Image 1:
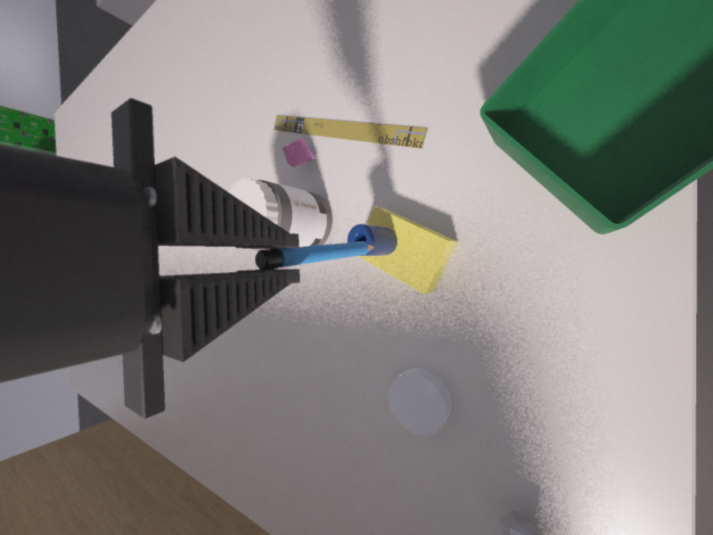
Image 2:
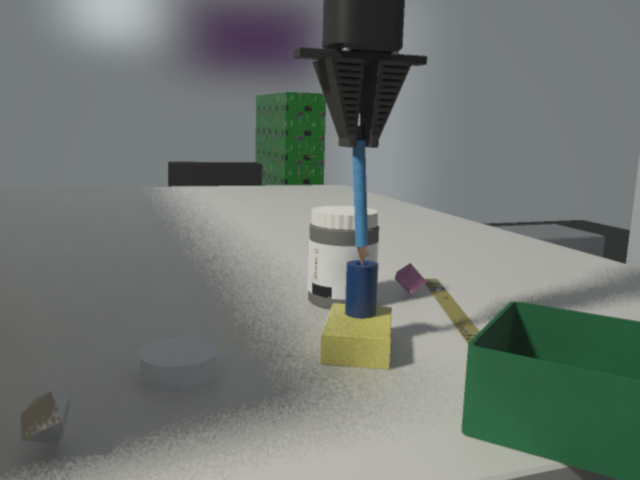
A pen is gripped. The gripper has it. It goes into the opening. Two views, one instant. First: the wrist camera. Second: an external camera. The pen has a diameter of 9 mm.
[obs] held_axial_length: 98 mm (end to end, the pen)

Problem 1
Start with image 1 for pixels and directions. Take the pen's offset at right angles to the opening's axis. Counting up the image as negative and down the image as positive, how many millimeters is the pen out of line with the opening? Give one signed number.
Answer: +4.4 mm
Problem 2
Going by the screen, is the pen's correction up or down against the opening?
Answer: The correction is up on the screen.
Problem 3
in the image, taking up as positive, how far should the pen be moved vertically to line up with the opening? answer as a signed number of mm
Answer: +4.4 mm
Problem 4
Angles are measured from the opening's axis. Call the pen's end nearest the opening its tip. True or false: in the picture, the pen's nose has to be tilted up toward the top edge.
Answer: False
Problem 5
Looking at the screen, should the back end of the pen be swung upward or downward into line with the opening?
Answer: upward
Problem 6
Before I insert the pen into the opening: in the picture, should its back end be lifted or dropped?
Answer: Lifted
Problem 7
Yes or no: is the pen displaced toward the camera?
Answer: Yes
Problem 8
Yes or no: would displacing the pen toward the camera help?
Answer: No
